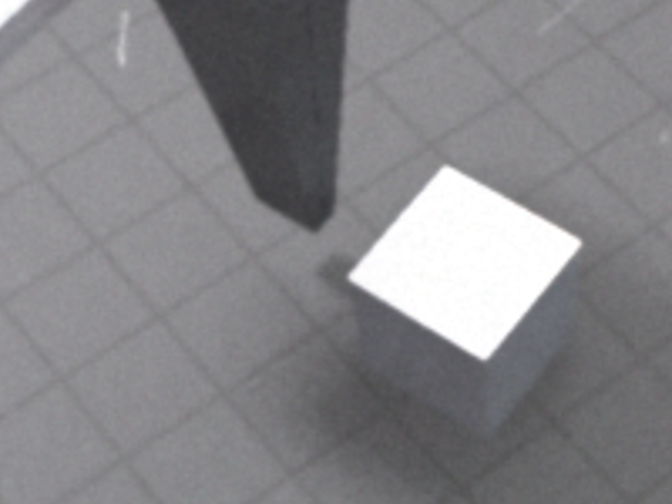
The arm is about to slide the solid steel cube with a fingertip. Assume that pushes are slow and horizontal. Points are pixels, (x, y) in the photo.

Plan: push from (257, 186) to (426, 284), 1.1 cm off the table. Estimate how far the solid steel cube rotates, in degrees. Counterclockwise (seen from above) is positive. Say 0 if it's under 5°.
0
